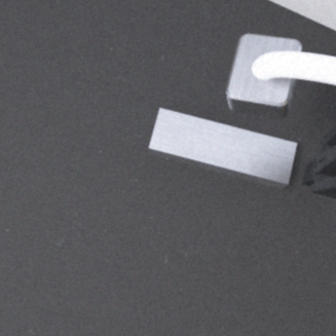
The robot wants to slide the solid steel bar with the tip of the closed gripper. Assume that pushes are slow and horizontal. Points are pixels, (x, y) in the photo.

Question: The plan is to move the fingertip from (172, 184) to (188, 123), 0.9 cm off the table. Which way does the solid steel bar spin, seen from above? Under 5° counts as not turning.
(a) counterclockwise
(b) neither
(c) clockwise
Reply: c
